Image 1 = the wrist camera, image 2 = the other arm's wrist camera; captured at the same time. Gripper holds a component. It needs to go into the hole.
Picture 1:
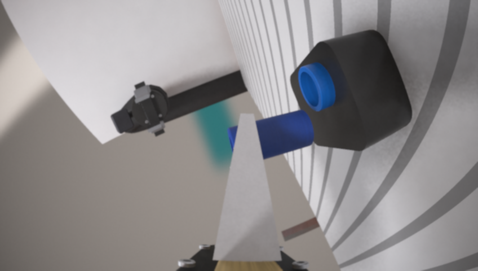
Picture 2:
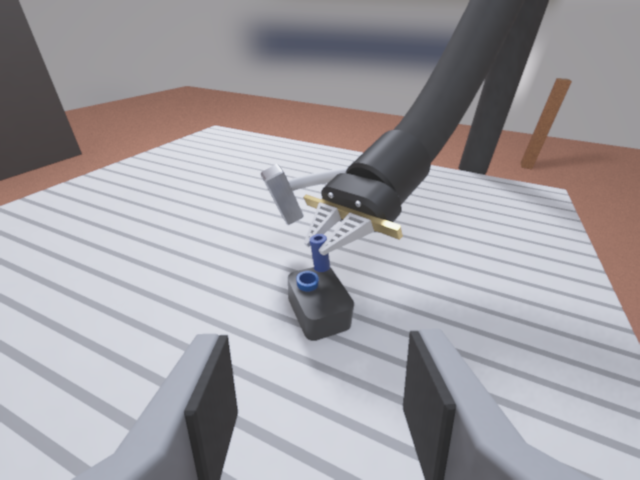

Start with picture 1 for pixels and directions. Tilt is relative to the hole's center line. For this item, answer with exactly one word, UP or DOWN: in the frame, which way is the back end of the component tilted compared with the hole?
UP

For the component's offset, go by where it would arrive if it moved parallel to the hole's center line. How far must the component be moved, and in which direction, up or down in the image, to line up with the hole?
14.9 mm up

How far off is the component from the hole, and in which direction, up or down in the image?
14.9 mm down

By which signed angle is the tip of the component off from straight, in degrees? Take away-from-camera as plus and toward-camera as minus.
+6.7°

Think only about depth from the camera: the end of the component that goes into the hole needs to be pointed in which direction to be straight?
Toward the camera

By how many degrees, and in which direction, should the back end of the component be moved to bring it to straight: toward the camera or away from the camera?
6.7°, away from the camera
